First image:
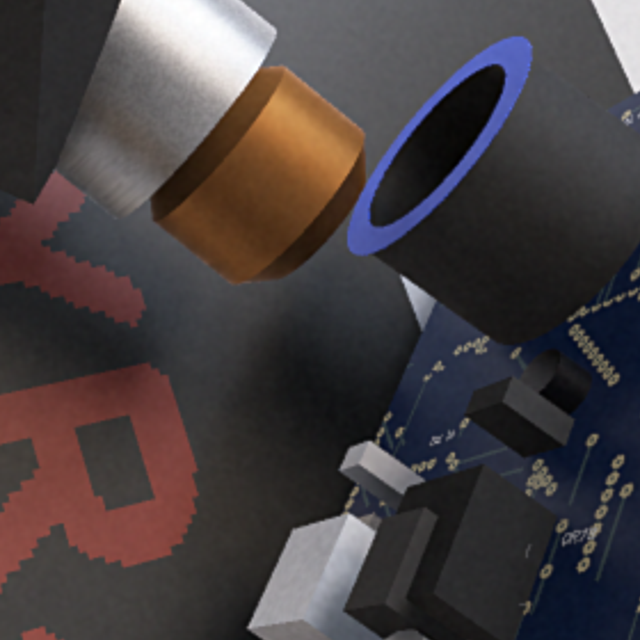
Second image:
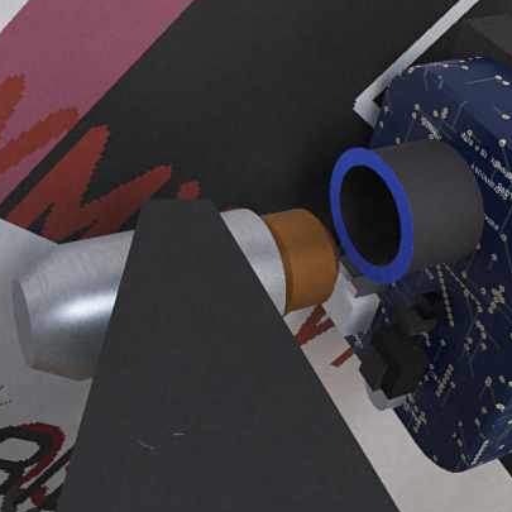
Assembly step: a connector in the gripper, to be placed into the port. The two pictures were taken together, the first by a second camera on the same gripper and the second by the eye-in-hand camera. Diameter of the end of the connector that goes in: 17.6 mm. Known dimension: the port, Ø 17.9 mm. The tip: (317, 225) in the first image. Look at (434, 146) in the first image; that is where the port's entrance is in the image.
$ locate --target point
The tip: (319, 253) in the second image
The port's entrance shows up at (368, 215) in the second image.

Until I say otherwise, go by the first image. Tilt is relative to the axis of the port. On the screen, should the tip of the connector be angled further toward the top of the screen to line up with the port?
Yes

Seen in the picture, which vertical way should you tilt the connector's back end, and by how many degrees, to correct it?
Down, 4°

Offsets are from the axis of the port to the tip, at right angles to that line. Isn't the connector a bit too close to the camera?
Yes

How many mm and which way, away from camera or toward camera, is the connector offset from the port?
4.2 mm toward the camera.
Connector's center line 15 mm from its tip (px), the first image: (184, 117)
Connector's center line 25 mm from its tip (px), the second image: (197, 281)
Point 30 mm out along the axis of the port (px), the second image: (210, 252)
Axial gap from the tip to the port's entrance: 5.0 mm
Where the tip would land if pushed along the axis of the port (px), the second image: (342, 247)
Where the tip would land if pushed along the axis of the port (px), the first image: (363, 258)
